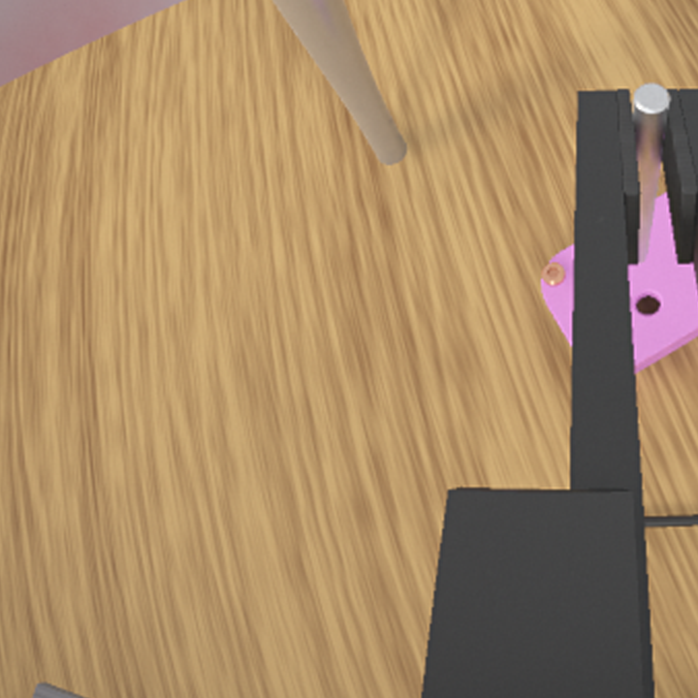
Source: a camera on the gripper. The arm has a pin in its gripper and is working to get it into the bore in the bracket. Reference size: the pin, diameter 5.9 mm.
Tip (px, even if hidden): (635, 253)
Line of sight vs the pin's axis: 23 degrees

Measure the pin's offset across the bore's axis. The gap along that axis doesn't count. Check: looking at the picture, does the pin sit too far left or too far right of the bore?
Too far left
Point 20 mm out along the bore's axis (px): (645, 272)
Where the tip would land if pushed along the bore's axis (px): (639, 288)
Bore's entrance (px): (648, 302)

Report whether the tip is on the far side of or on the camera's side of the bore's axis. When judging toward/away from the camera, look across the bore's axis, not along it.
Far side

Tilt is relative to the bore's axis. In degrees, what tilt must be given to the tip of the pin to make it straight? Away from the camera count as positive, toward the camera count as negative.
-2°

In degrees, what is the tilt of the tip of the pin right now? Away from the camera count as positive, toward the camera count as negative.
+2°
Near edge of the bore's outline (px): (649, 314)

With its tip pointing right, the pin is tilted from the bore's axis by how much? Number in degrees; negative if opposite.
-5

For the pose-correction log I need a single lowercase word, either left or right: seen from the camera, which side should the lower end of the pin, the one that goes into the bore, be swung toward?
right
